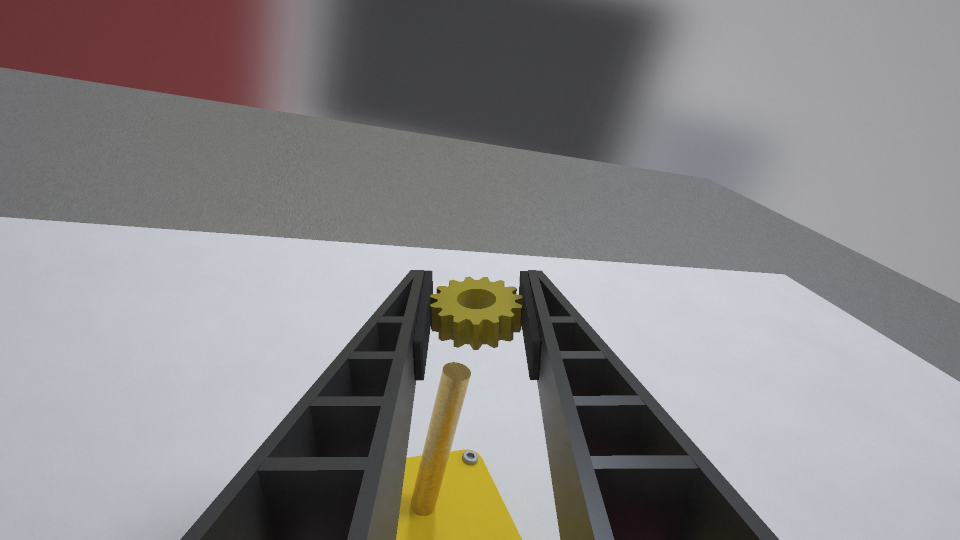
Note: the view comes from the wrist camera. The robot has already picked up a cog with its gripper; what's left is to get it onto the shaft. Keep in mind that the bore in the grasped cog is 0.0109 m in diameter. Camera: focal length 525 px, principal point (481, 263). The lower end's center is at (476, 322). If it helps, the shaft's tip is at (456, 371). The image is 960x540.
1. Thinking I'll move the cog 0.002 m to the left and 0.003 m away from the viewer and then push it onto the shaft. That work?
Not yet. That move goes the wrong way. Swing the cog's back end 12° to the right and 4° away from the viewer, pivoting on its lower end. Shift the cog 0.002 m to the left and 0.003 m toward the viewer. Then guide it straight on.

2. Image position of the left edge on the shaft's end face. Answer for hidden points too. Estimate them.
(442, 367)

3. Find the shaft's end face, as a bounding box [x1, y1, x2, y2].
[442, 362, 471, 380]

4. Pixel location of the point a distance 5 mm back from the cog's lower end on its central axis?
(476, 307)

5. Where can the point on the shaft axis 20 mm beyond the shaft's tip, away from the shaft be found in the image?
(471, 312)

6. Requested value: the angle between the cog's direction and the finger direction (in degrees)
90

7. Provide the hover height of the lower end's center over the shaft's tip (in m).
0.016

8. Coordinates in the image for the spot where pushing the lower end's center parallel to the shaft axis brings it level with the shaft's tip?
(464, 367)

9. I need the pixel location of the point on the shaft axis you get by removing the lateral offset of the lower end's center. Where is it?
(468, 326)

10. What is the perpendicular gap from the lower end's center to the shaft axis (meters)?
0.003
